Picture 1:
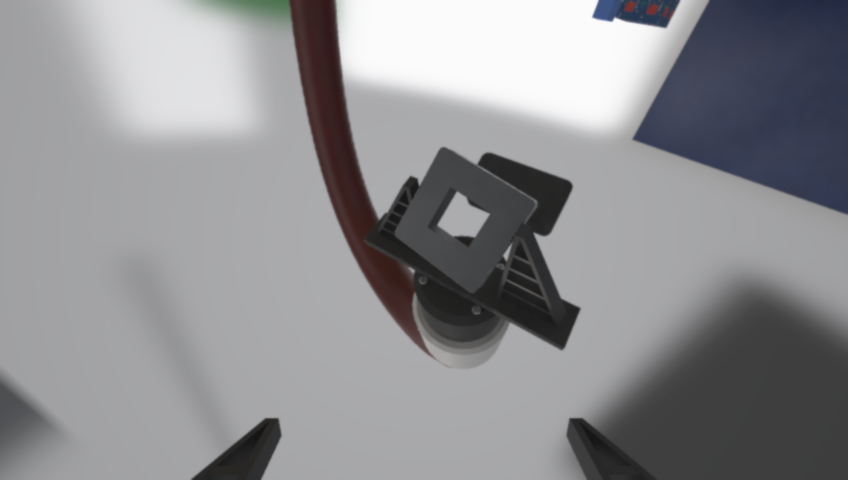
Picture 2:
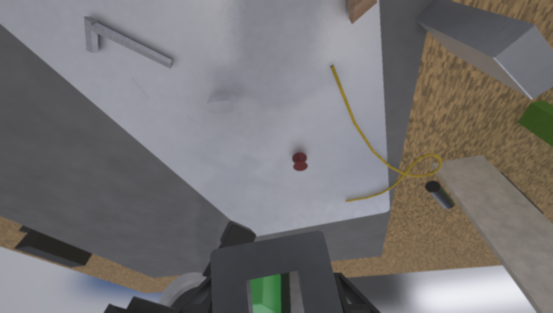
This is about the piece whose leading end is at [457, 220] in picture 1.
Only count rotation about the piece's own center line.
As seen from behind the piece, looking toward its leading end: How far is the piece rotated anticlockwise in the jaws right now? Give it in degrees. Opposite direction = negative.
+10

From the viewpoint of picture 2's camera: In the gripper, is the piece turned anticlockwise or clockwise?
Anticlockwise

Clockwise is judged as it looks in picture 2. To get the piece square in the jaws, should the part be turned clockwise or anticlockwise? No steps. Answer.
Clockwise

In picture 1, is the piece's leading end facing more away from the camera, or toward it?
Toward

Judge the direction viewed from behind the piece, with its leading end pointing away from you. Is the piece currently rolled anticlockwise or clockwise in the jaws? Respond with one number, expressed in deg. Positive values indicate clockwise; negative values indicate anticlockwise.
-10
